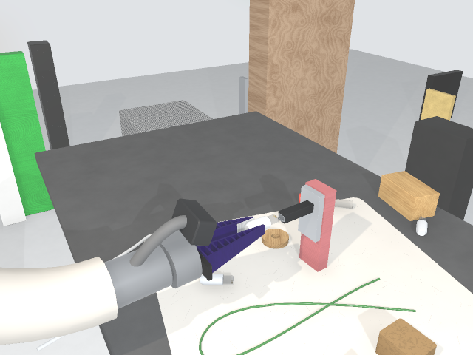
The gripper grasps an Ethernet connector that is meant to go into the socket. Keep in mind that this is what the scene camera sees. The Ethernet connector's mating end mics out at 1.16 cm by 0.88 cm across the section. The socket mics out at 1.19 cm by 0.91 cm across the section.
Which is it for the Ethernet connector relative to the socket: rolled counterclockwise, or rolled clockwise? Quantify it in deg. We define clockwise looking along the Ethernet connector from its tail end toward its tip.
Hard to tell from this view: probably between 15 degrees clockwise and 35 degrees counterclockwise. A closer look or another angle would help.
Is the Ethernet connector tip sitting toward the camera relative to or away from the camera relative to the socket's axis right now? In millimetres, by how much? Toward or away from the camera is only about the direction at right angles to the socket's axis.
Hard to tell from this view: probably between 5 mm toward and 6 mm away. I'd look again from closer, or from another side.
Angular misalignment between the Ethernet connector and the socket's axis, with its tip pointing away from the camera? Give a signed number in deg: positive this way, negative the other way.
0
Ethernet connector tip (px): (276, 218)
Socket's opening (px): (281, 217)
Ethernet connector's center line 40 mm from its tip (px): (252, 227)
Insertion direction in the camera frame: [0.83, -0.26, 0.50]
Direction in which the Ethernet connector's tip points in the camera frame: [0.83, -0.26, 0.50]
